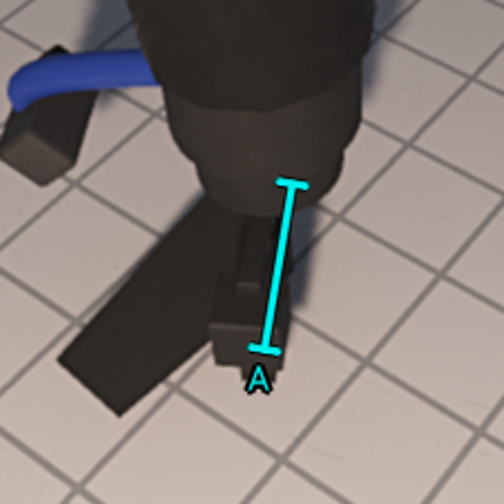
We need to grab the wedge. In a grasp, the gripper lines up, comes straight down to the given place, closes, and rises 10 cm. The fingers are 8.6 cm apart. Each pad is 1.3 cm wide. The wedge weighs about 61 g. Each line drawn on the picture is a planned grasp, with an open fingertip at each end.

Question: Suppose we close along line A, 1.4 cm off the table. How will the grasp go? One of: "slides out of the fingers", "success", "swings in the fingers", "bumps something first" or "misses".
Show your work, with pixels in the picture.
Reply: Open fingertips: (264, 349) and (292, 183)
Way in: clear.
The fingers overlap it by 1.9 cm from their tips.
They meet a corner or a slope.
That's too steep for friction to hold.
Answer: slides out of the fingers
